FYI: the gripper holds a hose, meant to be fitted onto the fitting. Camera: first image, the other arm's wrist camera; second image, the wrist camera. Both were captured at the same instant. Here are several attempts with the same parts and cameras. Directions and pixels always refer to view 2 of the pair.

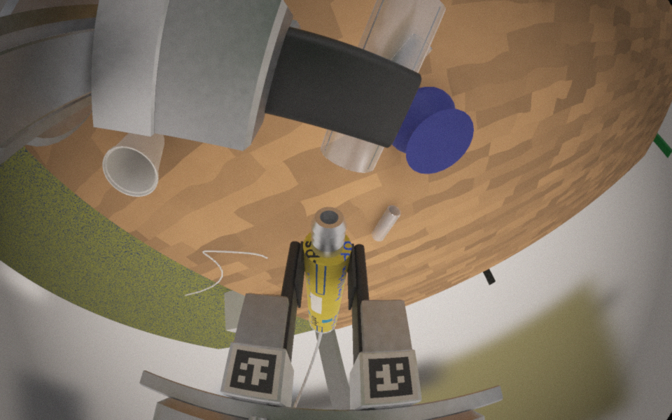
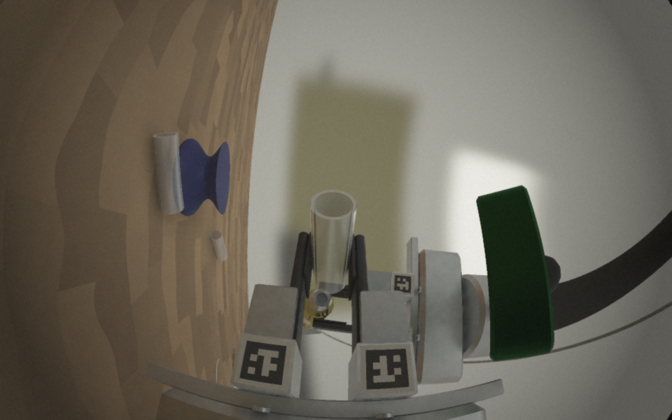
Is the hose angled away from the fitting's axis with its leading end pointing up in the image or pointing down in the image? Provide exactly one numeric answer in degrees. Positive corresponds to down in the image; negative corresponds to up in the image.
17

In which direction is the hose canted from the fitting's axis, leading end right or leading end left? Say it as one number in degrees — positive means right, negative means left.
7

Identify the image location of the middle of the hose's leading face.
[329, 279]

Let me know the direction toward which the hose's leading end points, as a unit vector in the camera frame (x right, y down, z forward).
[-0.04, 0.76, 0.65]

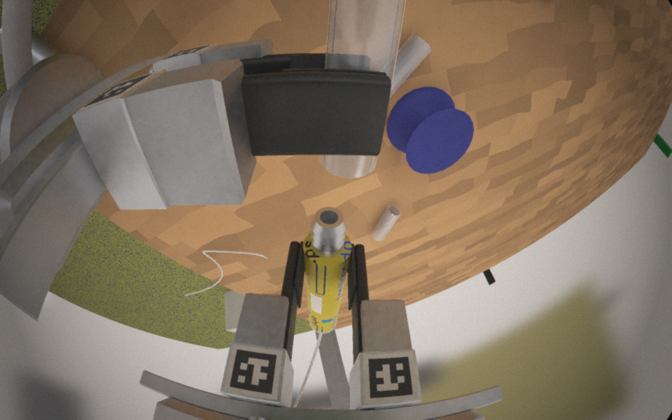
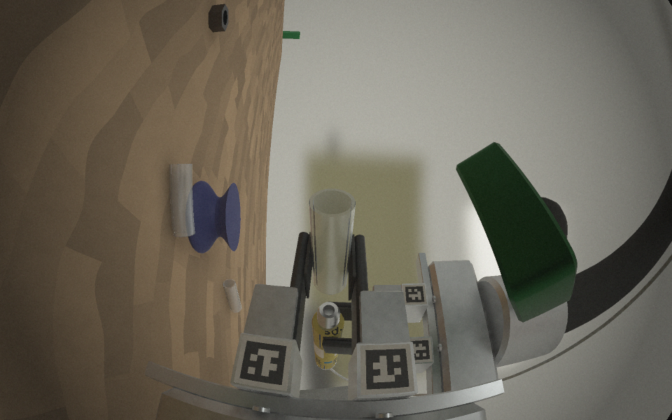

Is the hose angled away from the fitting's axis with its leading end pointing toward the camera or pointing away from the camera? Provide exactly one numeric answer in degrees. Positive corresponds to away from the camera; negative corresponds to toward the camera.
-1

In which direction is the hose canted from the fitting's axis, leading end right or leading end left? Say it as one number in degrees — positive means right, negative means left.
1

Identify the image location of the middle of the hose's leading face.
[330, 280]

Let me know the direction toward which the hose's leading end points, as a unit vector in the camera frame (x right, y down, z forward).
[-0.02, 0.78, 0.63]

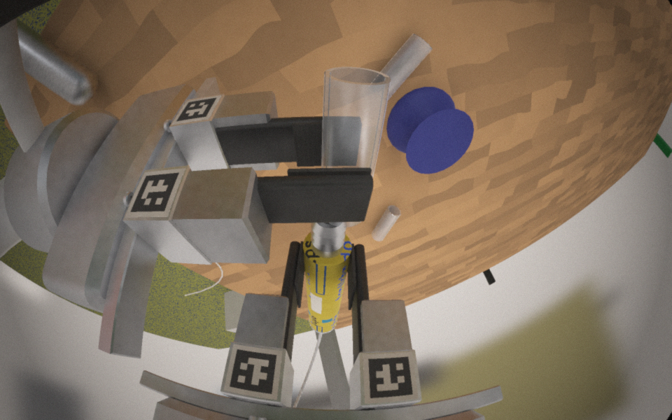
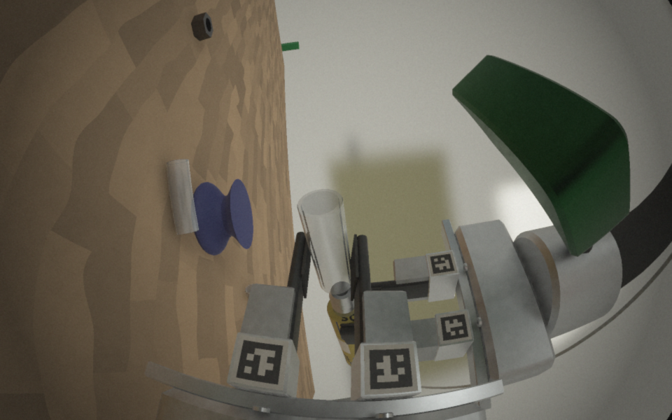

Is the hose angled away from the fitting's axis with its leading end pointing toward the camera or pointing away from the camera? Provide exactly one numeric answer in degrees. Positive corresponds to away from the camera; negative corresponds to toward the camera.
1

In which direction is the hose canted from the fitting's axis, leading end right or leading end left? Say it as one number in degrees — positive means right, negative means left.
-1

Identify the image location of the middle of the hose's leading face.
[336, 280]

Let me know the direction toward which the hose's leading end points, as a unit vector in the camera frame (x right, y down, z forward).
[0.13, 0.77, 0.62]

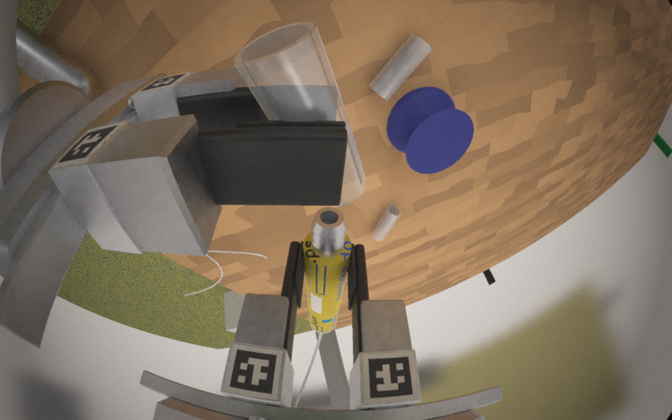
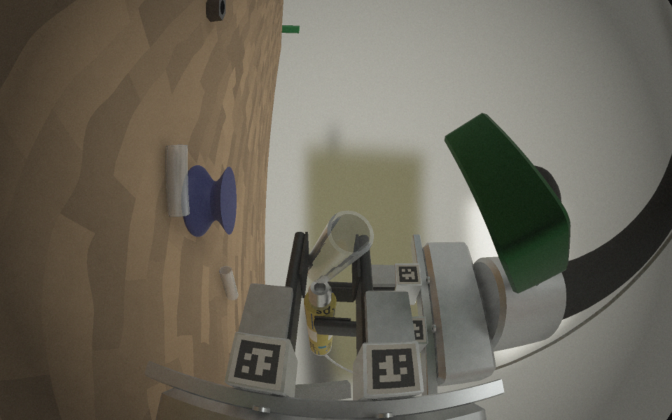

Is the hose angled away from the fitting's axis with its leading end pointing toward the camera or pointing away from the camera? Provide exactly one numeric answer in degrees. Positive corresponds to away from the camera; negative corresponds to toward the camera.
21

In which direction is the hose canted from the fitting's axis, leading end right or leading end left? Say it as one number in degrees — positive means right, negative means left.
-12

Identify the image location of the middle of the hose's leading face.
[320, 267]

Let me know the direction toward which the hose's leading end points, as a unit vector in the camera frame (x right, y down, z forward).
[-0.26, 0.45, 0.85]
